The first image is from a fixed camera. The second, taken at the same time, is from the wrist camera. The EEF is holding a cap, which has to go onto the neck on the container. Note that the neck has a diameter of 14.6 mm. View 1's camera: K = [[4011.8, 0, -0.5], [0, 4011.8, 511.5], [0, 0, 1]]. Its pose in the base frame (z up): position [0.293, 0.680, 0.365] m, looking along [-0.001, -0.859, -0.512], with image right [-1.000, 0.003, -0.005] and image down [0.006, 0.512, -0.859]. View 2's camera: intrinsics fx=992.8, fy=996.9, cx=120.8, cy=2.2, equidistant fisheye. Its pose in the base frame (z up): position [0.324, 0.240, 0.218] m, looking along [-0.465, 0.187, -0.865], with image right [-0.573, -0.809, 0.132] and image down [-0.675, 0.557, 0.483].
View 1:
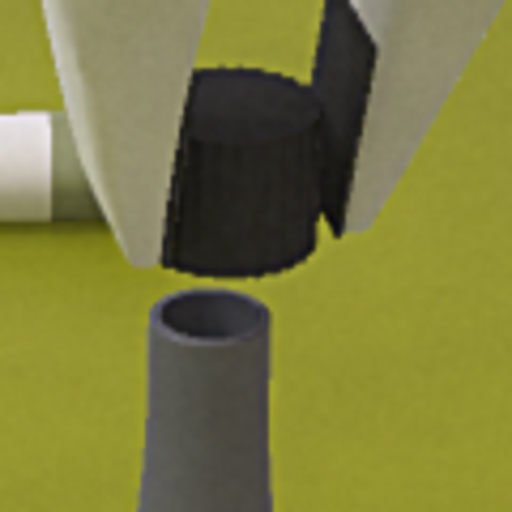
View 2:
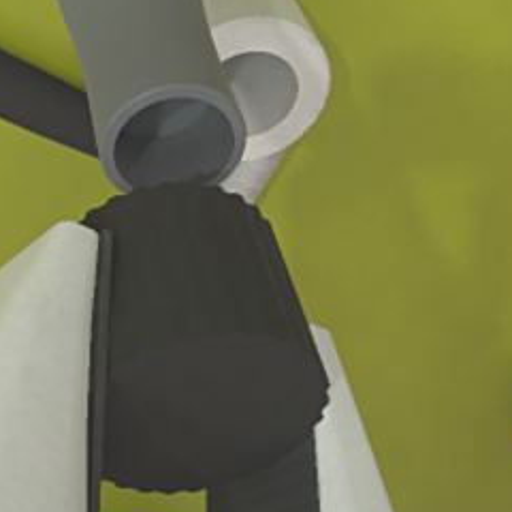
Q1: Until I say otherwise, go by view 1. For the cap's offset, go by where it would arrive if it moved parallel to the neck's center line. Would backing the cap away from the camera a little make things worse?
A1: No
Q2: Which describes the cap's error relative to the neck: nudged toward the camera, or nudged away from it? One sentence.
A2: It's nudged toward the camera.
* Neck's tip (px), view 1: (210, 315)
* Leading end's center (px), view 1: (228, 238)
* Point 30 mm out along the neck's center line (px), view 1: (215, 82)
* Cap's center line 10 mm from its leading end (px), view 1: (230, 160)
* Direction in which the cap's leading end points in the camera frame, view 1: [0.00, 0.86, 0.51]
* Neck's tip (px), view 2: (174, 148)
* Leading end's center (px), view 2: (164, 270)
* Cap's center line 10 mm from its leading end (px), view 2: (184, 354)
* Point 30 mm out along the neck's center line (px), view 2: (244, 390)
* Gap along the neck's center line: 12.4 mm
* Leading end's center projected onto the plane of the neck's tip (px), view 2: (143, 183)
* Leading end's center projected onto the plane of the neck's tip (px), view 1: (225, 334)
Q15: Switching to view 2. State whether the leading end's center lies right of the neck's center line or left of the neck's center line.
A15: Left
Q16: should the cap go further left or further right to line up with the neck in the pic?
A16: further right
